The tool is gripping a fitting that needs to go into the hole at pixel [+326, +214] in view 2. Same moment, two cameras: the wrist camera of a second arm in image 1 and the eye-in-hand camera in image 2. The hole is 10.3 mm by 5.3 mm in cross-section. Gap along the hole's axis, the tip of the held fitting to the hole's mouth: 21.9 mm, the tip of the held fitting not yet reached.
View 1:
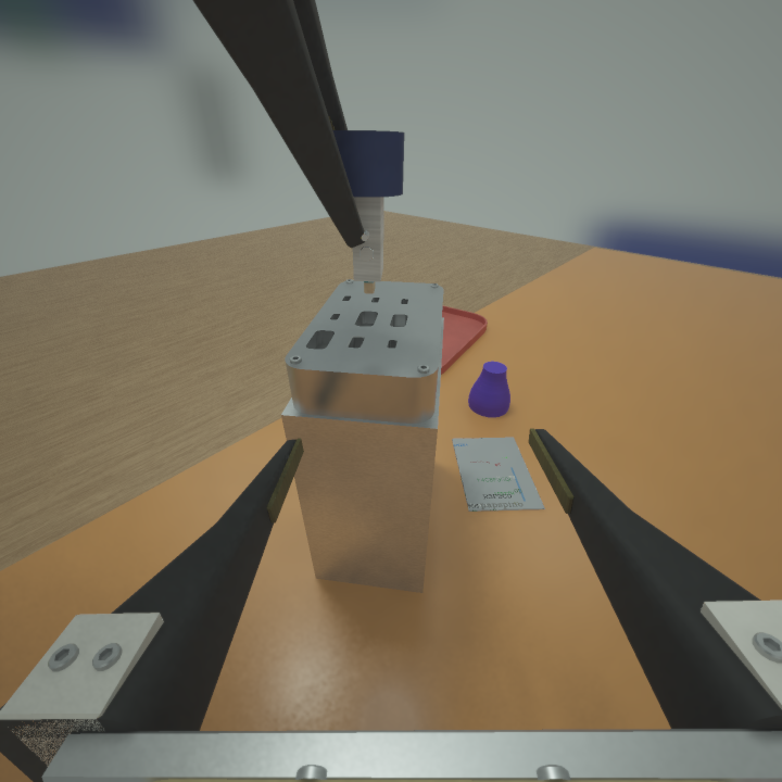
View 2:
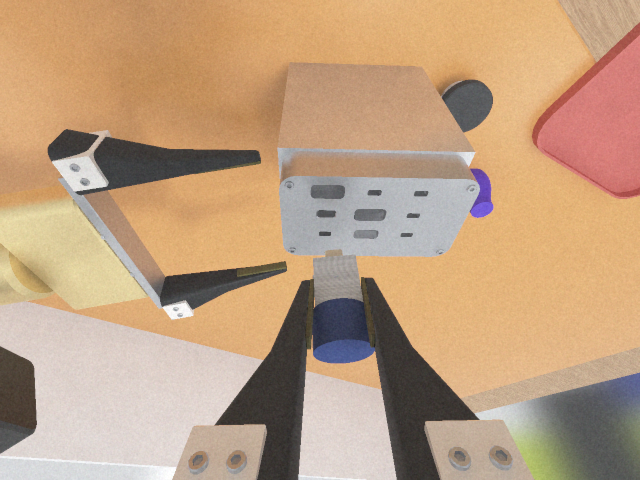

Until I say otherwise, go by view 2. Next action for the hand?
Swing the fitting's rear end 2 degrees to the left, pivoting on its tip. Roll it 6 degrees clockwise, as seen from its rear end. Shift the fitting 2.8 mm to the left and 6.4 mm toward the viewer. Then slide it straight in.
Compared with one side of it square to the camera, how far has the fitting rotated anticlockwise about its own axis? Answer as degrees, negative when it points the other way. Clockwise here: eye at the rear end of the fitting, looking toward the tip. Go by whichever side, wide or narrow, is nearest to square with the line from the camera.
-2
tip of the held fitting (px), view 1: (369, 290)
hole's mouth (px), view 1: (356, 341)
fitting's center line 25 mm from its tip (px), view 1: (368, 223)
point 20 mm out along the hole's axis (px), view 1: (353, 297)
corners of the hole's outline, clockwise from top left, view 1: (352, 335), (364, 336), (359, 347), (347, 346)
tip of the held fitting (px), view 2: (333, 252)
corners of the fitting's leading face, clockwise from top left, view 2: (324, 250), (341, 249), (341, 253), (325, 255)
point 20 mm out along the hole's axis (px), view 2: (327, 241)
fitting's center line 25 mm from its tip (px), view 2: (337, 293)
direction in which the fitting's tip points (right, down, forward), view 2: [-0.05, -0.75, 0.66]
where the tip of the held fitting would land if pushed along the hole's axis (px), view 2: (331, 222)
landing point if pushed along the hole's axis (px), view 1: (371, 338)
